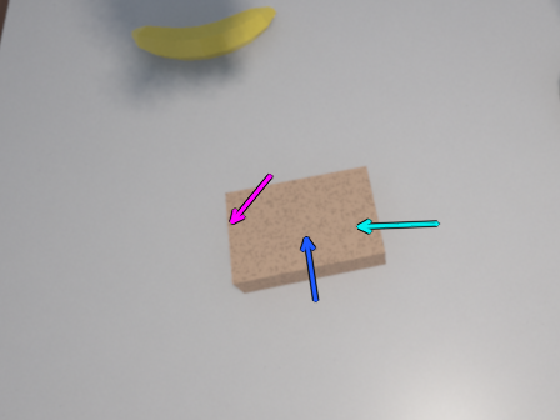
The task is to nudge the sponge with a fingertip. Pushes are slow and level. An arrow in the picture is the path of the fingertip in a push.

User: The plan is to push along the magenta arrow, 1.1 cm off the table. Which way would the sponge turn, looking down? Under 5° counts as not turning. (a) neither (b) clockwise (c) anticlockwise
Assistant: c
